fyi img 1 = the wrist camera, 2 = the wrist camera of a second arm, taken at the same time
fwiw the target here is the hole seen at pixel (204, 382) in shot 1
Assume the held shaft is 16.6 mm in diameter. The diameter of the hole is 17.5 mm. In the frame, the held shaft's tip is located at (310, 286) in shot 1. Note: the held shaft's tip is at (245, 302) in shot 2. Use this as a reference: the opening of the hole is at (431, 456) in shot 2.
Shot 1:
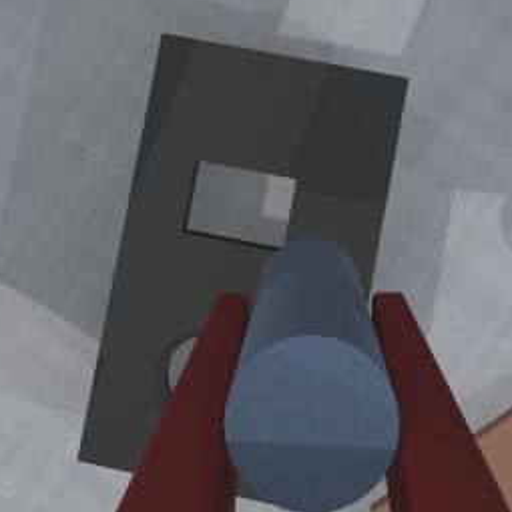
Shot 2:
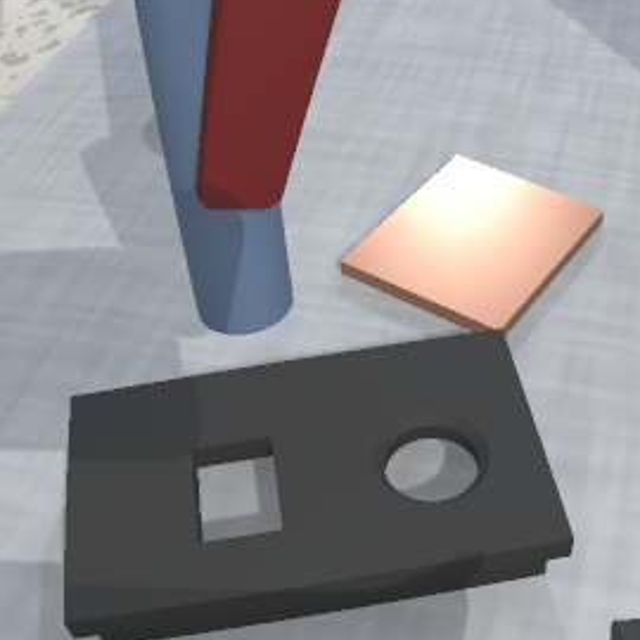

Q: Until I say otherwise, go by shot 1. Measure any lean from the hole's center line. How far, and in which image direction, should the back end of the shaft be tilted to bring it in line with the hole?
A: 2.6° to the left
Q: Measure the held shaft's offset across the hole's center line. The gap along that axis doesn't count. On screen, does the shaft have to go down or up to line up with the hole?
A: Down
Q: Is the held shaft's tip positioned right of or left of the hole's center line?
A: right
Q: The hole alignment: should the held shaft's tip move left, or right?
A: left
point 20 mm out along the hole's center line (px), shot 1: (185, 418)
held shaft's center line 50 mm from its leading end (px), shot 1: (311, 385)
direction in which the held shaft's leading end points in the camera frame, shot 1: [0.01, 0.06, 1.00]
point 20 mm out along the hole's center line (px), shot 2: (430, 381)
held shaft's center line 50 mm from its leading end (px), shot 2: (200, 34)
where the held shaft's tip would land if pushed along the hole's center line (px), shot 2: (266, 409)
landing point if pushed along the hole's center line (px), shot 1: (316, 259)
